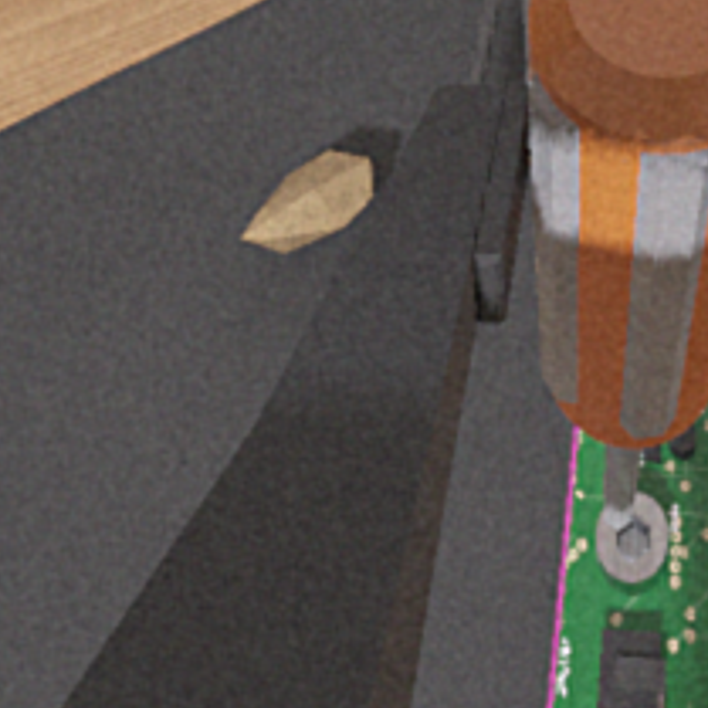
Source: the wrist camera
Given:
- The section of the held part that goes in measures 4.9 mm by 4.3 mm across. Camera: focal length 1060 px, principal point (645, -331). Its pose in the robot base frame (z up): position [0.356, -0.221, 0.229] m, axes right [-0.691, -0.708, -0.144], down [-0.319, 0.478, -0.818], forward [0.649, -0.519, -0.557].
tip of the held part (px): (617, 510)
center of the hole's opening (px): (632, 535)
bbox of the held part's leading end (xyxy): [603, 492, 631, 530]
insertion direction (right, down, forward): [0.01, 0.82, 0.57]
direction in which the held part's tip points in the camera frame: [-0.04, 0.79, 0.61]
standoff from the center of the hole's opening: 19 mm
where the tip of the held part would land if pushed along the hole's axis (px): (620, 554)
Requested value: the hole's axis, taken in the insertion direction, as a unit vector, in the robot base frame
[0.10, 0.09, -0.99]
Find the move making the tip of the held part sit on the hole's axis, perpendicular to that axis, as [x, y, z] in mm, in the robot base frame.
[0.5, -3.0, -0.2]
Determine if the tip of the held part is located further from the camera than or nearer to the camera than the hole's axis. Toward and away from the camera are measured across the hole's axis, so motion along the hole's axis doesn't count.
nearer
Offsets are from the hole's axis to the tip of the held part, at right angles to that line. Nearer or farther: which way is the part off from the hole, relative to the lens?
Nearer
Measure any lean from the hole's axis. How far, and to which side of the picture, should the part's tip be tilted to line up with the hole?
3° to the right
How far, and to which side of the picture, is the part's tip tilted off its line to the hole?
3° to the left
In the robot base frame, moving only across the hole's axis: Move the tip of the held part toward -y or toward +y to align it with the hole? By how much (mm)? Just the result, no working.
3 mm -y
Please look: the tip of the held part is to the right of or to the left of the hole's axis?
left
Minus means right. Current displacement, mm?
2 mm
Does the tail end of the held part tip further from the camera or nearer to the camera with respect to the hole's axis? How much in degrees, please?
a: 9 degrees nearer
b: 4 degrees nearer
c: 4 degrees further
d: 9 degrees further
b
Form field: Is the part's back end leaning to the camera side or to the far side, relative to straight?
The back end leans 4° to the camera side.
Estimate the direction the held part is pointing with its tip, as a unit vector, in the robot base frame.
[0.18, 0.09, -0.98]
